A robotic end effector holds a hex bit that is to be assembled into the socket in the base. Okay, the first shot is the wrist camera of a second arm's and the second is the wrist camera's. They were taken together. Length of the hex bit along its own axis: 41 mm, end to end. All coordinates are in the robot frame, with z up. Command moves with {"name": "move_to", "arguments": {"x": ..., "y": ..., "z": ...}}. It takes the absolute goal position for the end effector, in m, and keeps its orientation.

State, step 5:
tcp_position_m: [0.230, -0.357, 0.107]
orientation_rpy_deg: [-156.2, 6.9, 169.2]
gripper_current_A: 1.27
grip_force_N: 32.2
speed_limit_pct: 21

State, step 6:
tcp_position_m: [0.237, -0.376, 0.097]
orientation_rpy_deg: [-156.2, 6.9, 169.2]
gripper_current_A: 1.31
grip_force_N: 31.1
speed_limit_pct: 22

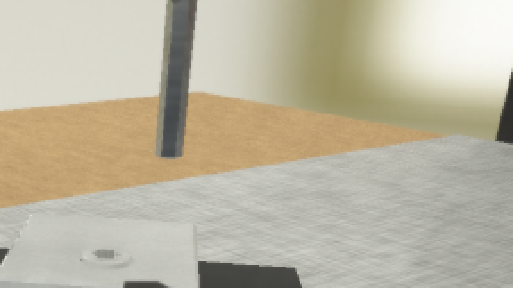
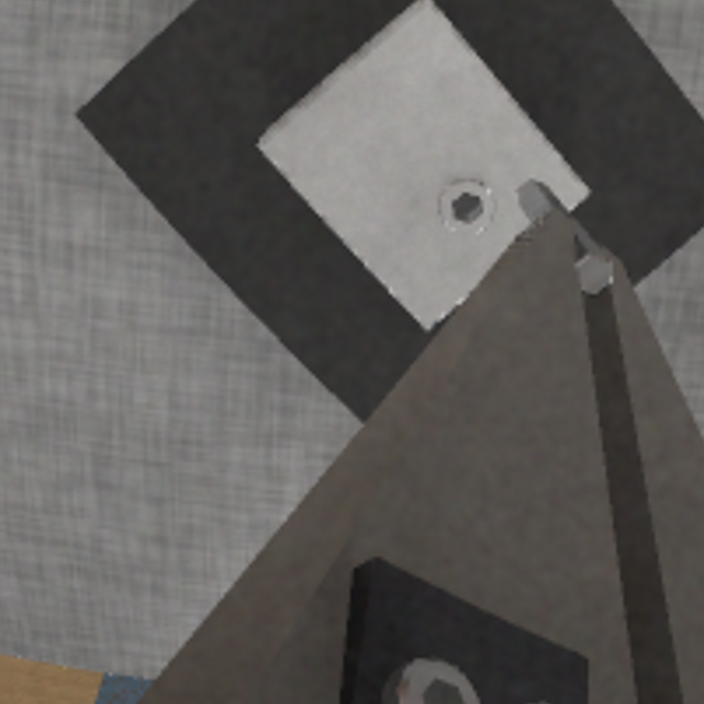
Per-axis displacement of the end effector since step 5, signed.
[0.007, -0.019, -0.010]
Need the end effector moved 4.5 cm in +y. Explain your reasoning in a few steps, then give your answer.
Now at [0.237, -0.376, 0.097]
Move by [0.000, 0.045, 0.000]
x: 0.237 + 0.000 = 0.237
y: -0.376 + 0.045 = -0.331
z: 0.097 + 0.000 = 0.097
Answer: {"name": "move_to", "arguments": {"x": 0.237, "y": -0.331, "z": 0.097}}
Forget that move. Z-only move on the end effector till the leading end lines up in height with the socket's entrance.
{"name": "move_to", "arguments": {"x": 0.237, "y": -0.376, "z": 0.077}}
